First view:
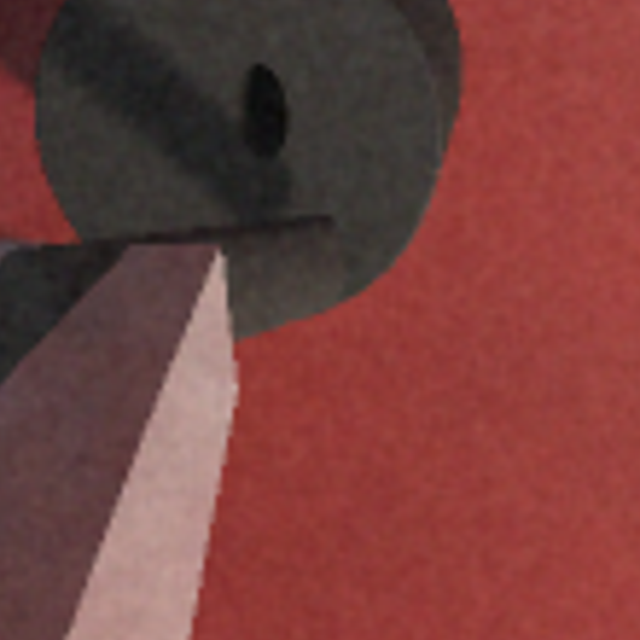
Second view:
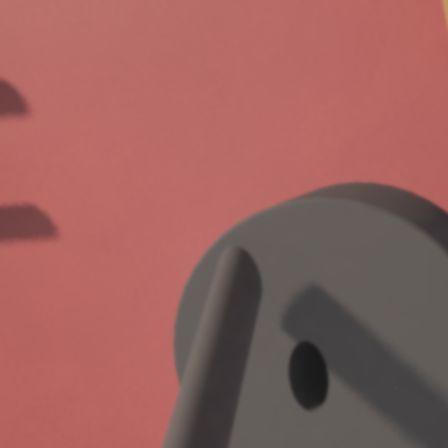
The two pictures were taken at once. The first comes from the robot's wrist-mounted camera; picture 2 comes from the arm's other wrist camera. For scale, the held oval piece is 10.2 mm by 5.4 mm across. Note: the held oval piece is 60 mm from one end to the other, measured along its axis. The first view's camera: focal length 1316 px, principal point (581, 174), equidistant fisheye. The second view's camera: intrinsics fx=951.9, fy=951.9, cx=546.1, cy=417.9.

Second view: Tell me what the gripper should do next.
Tilt the held oval piece's tail end 7° left and 19° up in the image, pivoting on its tip. Shift the held oval piece 6.6 mm right and 14.8 mm down in the image. Then push it straight in.
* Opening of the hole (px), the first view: (261, 112)
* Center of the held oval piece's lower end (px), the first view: (322, 262)
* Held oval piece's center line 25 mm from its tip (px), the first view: (230, 283)
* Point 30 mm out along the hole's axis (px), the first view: (181, 213)
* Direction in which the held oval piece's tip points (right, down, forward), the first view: [0.13, -0.01, 0.99]
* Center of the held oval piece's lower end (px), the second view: (240, 280)
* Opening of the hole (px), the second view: (308, 376)
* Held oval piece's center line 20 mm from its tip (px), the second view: (218, 364)
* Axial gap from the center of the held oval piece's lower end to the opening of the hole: 5.4 mm
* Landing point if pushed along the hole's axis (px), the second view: (252, 273)
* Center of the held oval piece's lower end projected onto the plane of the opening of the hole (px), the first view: (331, 243)
